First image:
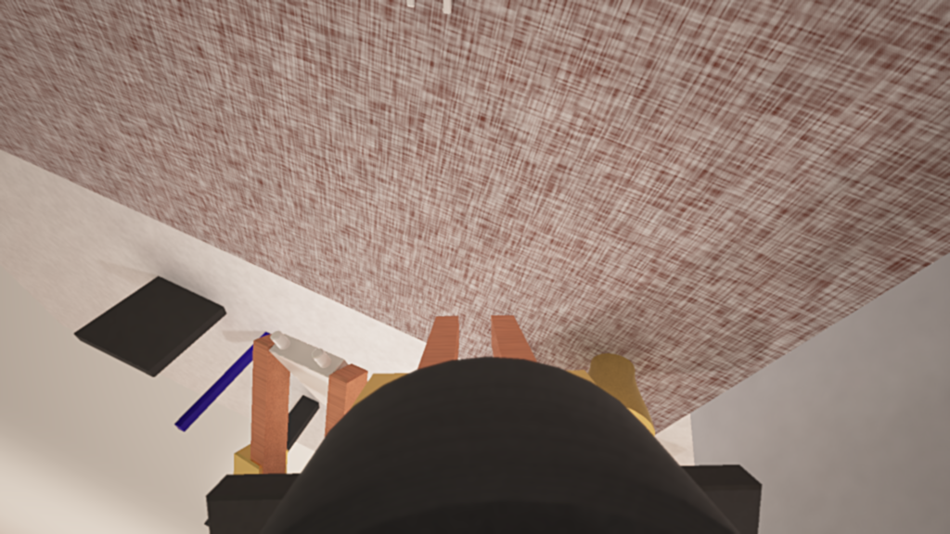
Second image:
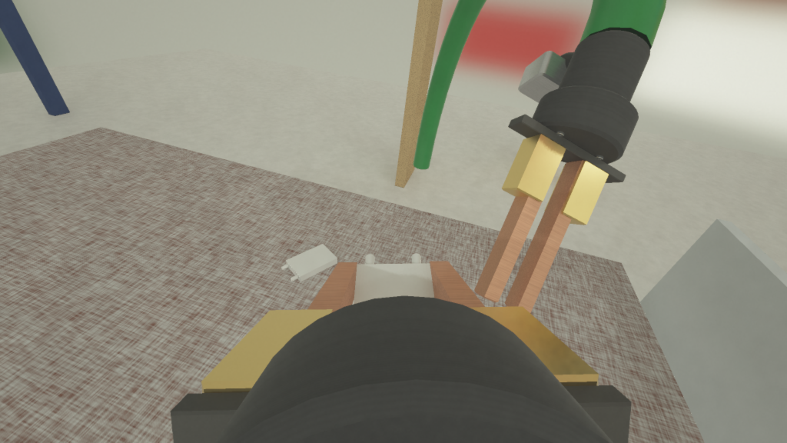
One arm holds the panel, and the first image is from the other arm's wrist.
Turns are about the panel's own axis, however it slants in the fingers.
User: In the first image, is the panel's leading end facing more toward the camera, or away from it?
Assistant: Toward
